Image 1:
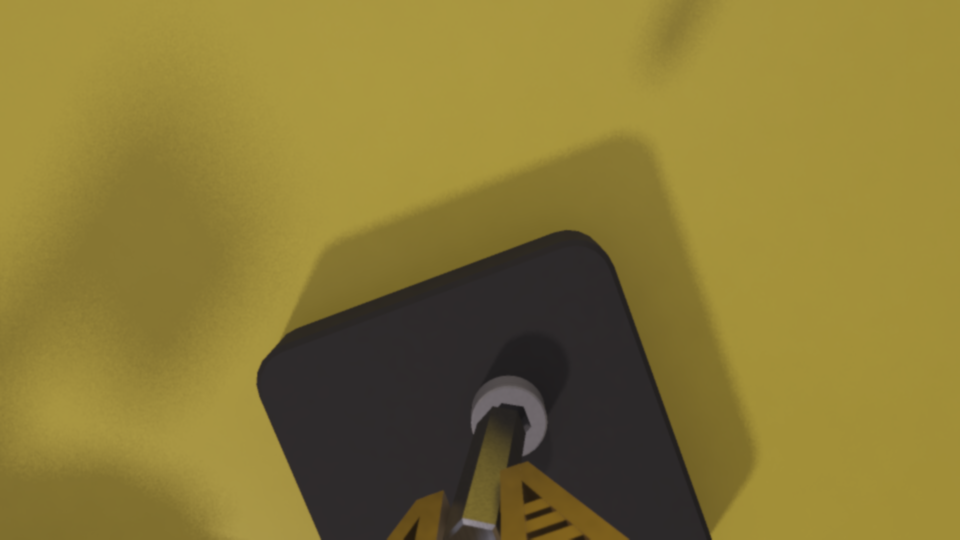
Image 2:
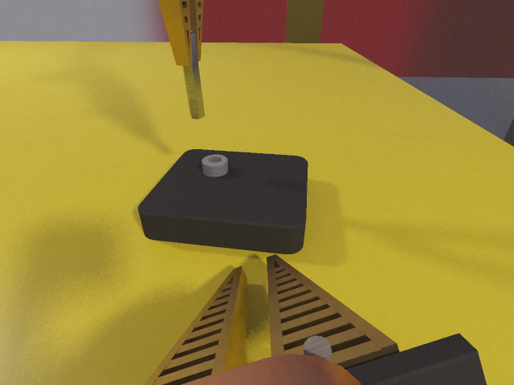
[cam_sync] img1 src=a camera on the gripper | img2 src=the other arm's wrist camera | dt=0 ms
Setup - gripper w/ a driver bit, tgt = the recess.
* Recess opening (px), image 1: [509, 423]
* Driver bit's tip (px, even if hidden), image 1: [501, 427]
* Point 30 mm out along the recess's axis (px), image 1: [514, 478]
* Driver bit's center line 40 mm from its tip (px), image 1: [477, 534]
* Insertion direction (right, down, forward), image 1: [0.00, -0.16, 0.99]
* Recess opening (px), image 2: [214, 159]
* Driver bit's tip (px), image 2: [197, 116]
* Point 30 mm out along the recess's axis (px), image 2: [211, 111]
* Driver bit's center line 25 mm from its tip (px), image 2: [191, 72]
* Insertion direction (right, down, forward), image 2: [0.00, 0.85, 0.53]
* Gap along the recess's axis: 26.6 mm
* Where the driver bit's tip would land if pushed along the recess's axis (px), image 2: [202, 158]
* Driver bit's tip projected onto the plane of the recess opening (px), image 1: [499, 385]
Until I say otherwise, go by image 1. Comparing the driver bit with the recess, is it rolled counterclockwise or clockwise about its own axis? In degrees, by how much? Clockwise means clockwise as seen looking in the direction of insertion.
0 degrees
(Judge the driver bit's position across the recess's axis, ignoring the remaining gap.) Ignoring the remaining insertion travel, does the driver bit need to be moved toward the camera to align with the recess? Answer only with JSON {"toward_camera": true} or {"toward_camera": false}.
{"toward_camera": false}
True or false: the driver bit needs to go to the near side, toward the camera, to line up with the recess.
False
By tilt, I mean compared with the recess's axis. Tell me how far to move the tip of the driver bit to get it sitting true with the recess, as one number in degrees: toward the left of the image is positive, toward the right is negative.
6°
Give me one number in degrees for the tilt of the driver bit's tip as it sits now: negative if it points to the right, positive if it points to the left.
-6°
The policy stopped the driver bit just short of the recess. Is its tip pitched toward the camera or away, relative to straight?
Its tip is pitched toward the camera.
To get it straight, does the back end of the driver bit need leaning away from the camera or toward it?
Toward the camera
